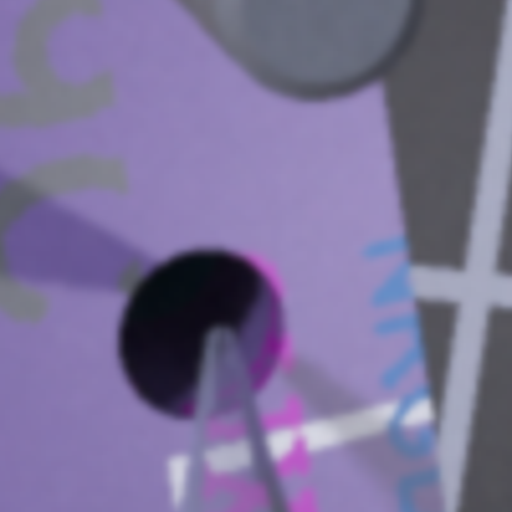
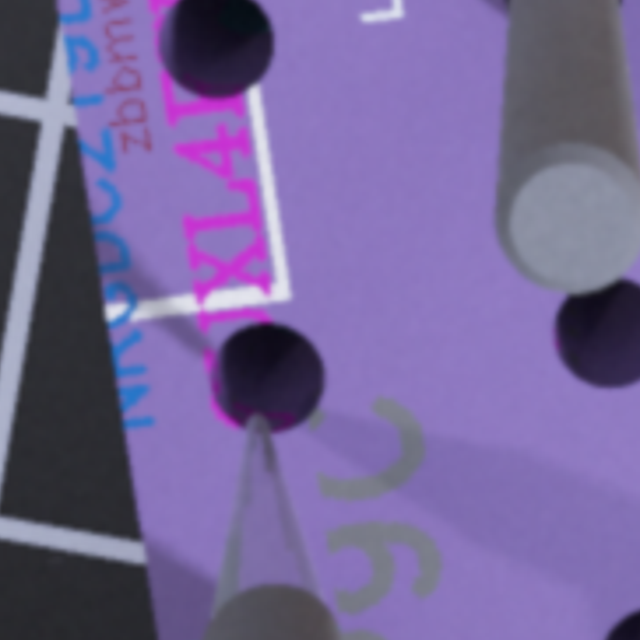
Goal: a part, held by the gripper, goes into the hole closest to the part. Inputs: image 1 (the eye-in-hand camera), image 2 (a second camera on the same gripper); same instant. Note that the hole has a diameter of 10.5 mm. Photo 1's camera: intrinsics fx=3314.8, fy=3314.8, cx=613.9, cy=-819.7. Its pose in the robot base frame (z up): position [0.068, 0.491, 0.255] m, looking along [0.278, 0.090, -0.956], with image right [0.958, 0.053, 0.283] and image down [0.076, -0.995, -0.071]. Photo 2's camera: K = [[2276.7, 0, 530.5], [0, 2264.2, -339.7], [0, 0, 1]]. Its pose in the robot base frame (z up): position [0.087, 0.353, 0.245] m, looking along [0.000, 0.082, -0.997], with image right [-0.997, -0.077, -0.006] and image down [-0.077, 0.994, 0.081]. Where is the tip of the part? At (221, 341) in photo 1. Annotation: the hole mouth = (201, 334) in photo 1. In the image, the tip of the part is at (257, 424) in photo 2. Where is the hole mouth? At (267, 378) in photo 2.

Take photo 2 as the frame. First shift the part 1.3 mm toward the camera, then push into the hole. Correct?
No. Tilt the part's rear end 7° left and 7° away from the camera, pivoting on its tip. Then make that move, and slide it straight in.
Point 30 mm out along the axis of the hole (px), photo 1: (294, 482)
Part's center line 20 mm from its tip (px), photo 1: (230, 472)
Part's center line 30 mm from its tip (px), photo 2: (265, 561)
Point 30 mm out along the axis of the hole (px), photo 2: (220, 532)
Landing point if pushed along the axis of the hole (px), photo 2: (266, 392)
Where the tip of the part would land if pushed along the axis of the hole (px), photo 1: (202, 312)
